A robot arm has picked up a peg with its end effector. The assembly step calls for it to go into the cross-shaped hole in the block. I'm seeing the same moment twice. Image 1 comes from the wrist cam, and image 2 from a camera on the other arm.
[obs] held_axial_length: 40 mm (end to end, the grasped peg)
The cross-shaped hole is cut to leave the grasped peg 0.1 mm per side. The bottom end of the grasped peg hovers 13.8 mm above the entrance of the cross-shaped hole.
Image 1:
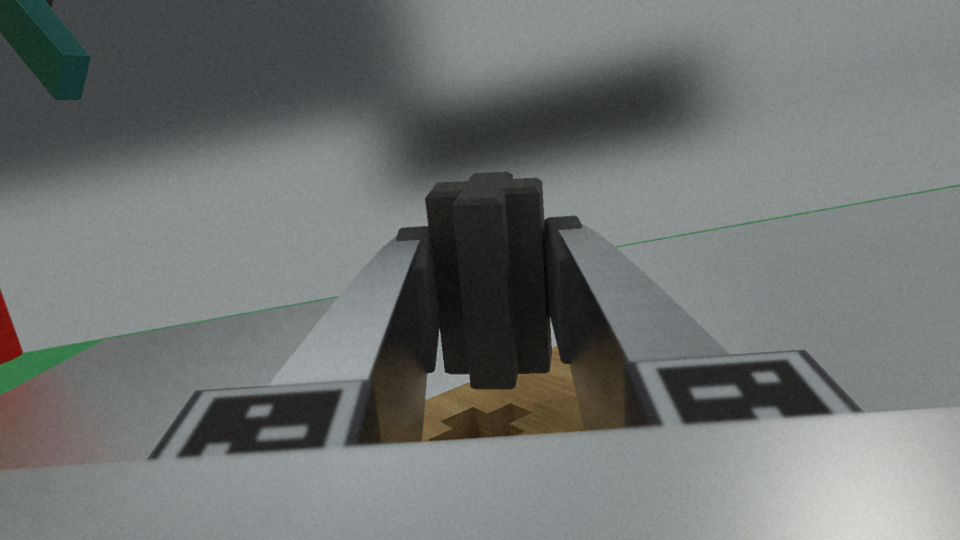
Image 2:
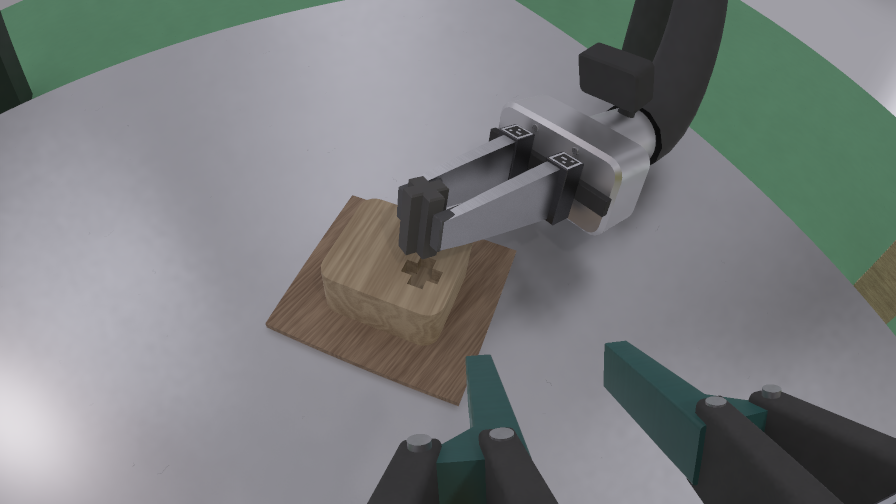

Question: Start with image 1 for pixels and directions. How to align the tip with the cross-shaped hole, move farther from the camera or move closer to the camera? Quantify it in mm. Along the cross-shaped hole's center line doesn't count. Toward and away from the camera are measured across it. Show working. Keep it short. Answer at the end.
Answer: Image 1: tip at (499,366), cross-shaped hole at (480,426)
Image 2: tip at (419,246), cross-shaped hole at (421,271)
Let g be the gap along the axis, d the offset away from image 1's camera, and s the offset to the right in image 1
s ≈ 6.9 mm
In image 1 it looks 11.4 mm out along the axis: 0.92 g + 0.39 d - 0.01 s = 11.4
In image 2 it looks 13.9 mm out along the axis: 0.59 g - 0.58 d + 0.56 s = 13.9
Solving: g = 13.8 mm, d = -3.2 mm
Final answer: 3.2 mm farther
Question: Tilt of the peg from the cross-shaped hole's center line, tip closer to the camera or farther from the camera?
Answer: Farther
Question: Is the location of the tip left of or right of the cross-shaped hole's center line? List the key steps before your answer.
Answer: Tip at (499,366), cross-shaped hole at (480,426)
Gap along the axis ≈ 13.8 mm
Pushed straight in, it lands at (512,424)
Its miss has a component of 31.3 px right
Scale that way ≈ 4.54 px/mm
Offset = 31.3 / 4.54 = 6.9 mm
Final answer: Right
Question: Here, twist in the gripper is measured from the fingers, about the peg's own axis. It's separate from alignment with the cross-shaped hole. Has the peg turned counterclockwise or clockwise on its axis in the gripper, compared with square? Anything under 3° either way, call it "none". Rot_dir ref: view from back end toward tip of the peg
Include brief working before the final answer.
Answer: Across its tip, its midline runs from (453,366) to (546,365)
Square in the fingers, that would run from (452,369) to (546,362)
So it's rolled about 9° clockwise
Final answer: Clockwise
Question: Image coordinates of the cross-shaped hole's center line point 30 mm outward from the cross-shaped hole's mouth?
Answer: (451,298)
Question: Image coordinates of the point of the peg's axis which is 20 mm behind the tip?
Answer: (492,279)
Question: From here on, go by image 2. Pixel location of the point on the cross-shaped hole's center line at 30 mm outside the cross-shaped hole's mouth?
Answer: (425,238)
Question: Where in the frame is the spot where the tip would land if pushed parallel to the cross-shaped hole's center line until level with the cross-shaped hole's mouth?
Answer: (418,261)
